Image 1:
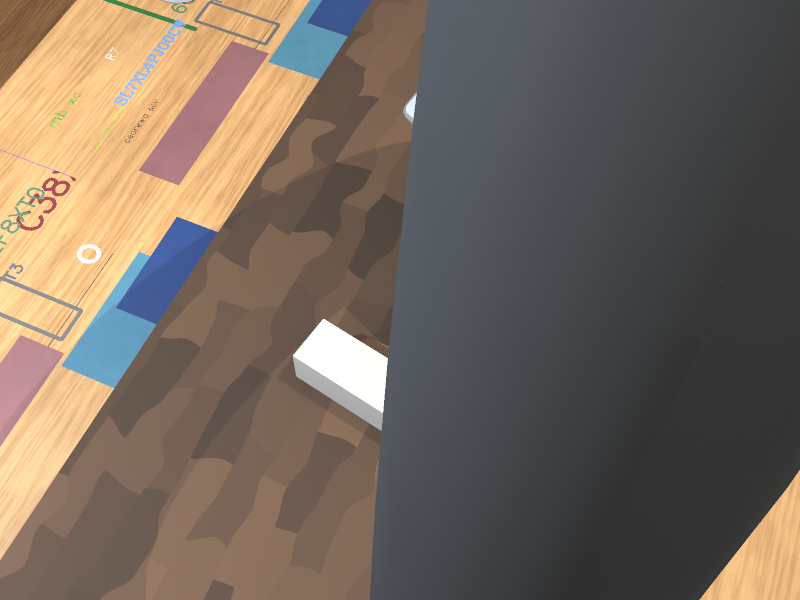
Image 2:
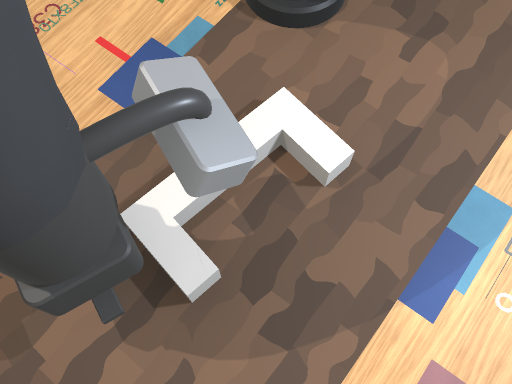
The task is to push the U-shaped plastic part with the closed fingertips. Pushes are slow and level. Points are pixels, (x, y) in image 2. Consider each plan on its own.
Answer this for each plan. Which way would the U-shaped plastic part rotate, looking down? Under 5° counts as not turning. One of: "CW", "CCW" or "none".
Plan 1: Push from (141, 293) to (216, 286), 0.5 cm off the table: CCW
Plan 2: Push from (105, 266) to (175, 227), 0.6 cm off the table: none
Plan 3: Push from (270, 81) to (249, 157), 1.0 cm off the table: CW
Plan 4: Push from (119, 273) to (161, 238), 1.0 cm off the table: none
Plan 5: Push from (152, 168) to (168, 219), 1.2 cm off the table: CCW
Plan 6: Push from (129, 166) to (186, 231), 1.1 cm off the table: CCW
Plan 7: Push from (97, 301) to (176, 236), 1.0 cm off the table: none
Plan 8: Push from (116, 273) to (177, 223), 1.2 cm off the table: none
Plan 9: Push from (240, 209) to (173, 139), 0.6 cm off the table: CW
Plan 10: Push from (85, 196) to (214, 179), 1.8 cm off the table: CCW
